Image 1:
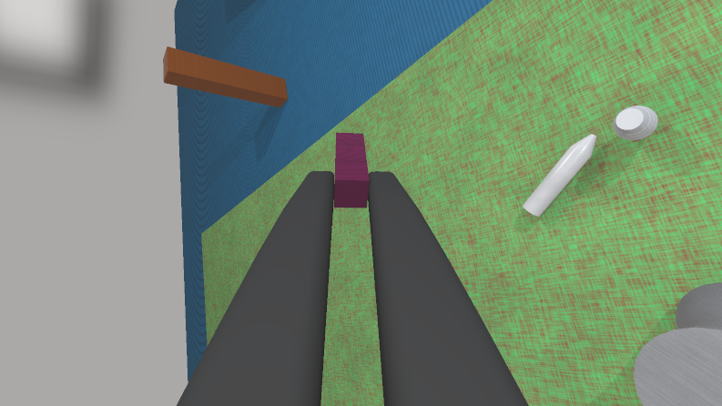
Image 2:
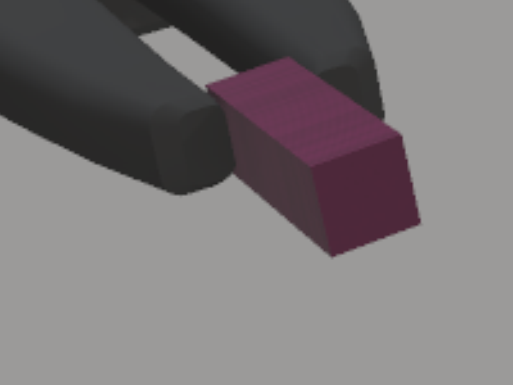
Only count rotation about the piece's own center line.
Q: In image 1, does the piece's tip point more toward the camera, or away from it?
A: away
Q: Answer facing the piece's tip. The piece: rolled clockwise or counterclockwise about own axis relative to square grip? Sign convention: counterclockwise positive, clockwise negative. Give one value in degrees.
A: 2
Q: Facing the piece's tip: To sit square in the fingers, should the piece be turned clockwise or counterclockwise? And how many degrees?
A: 2° clockwise
